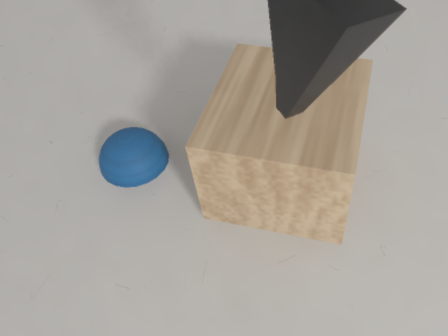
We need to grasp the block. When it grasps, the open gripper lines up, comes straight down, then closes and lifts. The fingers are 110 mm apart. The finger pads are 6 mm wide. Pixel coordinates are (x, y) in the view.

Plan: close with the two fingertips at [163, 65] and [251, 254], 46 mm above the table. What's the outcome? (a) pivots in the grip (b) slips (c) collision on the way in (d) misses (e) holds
b
